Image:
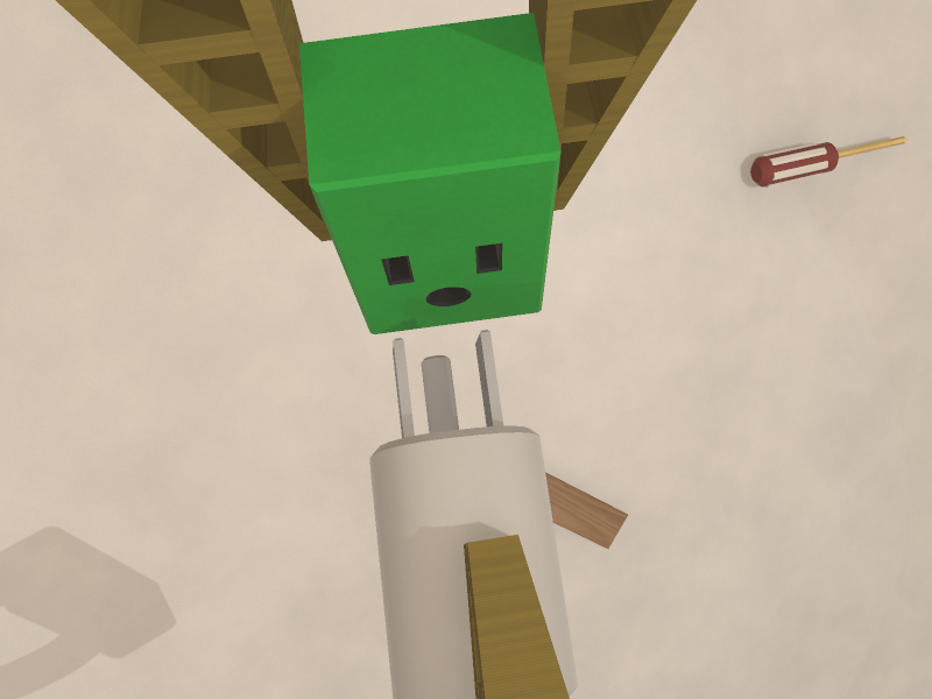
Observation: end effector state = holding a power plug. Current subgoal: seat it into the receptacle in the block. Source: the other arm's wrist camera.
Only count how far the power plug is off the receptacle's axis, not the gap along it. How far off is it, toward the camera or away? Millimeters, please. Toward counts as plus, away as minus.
-11 mm
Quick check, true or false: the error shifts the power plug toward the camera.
False
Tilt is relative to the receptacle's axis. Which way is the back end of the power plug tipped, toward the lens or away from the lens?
Away from the lens
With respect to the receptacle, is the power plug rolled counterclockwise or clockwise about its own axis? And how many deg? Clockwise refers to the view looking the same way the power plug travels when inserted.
7.5 deg clockwise
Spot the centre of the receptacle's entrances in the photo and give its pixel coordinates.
(446, 280)
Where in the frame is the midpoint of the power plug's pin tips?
(437, 348)
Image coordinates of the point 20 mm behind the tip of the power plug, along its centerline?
(453, 477)
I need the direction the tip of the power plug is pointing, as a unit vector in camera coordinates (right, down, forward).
[-0.13, -0.96, 0.25]
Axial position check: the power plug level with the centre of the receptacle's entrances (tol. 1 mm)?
no
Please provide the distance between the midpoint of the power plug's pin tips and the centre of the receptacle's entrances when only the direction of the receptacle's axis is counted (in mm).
6
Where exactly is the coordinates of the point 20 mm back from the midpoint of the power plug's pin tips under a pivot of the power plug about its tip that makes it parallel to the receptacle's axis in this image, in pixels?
(453, 475)
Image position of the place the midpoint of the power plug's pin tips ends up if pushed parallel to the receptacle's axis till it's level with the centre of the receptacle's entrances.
(433, 312)
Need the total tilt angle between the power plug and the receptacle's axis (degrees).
5.4
